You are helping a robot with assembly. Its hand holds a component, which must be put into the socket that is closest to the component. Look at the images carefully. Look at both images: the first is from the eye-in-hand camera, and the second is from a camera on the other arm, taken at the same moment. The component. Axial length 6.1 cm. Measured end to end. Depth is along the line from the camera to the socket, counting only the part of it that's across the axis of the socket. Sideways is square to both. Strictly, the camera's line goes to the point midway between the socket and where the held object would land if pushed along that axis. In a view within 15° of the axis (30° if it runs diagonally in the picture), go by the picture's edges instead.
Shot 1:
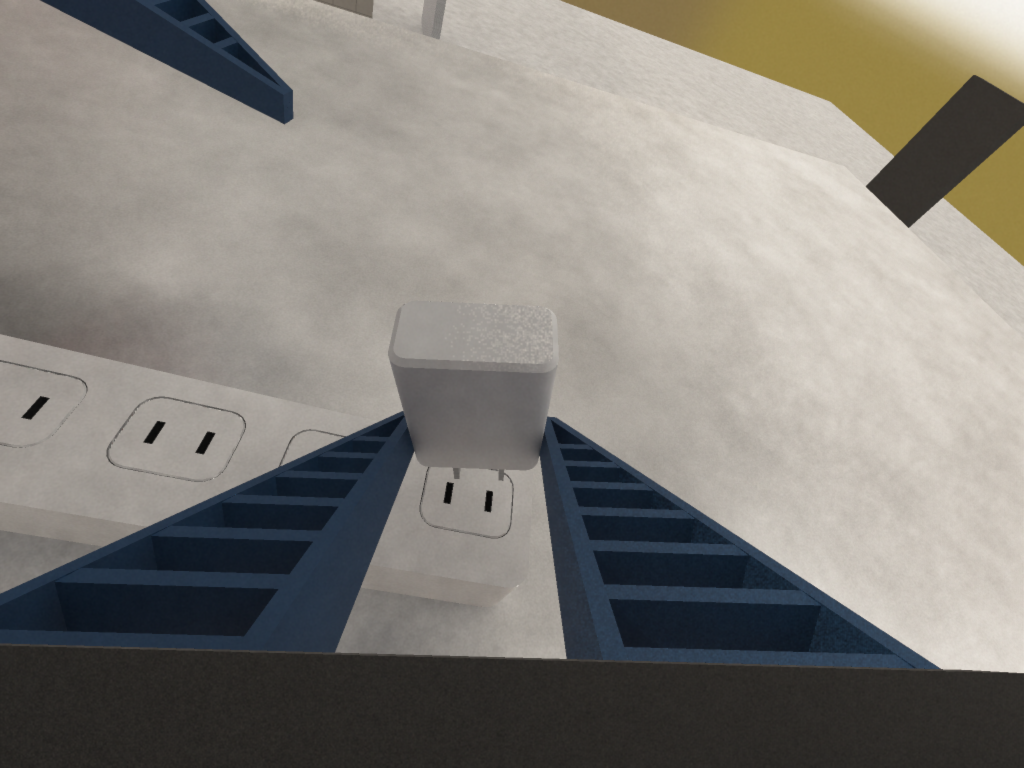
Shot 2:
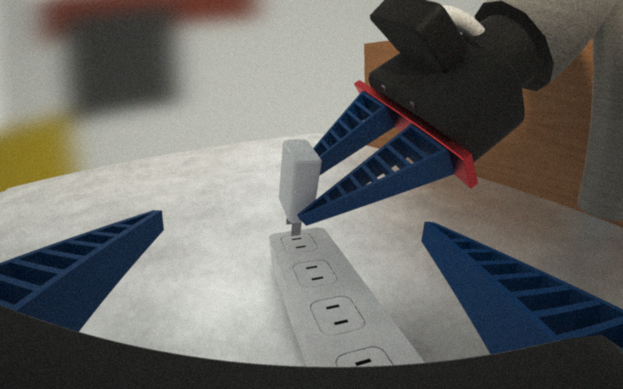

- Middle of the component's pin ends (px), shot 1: x=479, y=470
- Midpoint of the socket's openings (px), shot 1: x=468, y=497
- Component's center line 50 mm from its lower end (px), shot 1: x=476, y=367
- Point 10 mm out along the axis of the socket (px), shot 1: x=477, y=482
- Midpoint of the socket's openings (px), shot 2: x=298, y=242
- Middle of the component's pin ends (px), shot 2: x=292, y=229
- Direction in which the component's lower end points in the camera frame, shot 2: [-0.12, 0.83, 0.55]
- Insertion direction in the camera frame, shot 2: [0.03, 0.94, 0.34]
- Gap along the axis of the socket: 11.1 mm
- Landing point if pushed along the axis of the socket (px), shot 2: x=293, y=243
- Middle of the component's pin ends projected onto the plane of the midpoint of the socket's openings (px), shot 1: x=470, y=486
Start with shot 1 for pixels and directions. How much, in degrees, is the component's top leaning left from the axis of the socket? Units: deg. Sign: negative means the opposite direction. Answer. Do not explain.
12.7
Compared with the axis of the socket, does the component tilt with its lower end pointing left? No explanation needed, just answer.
No
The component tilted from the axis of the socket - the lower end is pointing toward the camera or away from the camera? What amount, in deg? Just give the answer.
Away, 9.6°
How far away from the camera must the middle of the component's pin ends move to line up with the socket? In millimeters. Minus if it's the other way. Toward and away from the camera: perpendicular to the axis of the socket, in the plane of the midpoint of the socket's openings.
-3.4
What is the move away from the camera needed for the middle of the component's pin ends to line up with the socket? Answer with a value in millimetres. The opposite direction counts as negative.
-3.4
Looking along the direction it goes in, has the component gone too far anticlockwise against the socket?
Yes
